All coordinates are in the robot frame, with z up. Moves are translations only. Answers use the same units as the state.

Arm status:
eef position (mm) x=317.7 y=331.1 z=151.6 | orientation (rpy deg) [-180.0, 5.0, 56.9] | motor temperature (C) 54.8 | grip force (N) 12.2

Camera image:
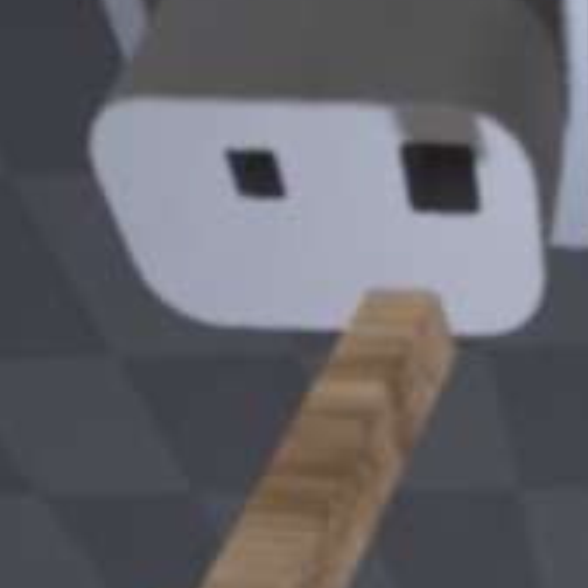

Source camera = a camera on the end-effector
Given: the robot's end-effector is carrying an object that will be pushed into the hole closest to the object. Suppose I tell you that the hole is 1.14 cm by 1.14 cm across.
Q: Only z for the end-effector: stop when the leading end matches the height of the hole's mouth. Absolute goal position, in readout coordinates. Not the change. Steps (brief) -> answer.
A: Now at x=317.7 y=331.1 z=151.6
Move by x=0.0 y=0.0 z=-28.2
x: 317.7 + 0.0 = 317.7
y: 331.1 + 0.0 = 331.1
z: 151.6 - 28.2 = 123.4
So: x=317.7 y=331.1 z=123.4

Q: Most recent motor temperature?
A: 54.8 C
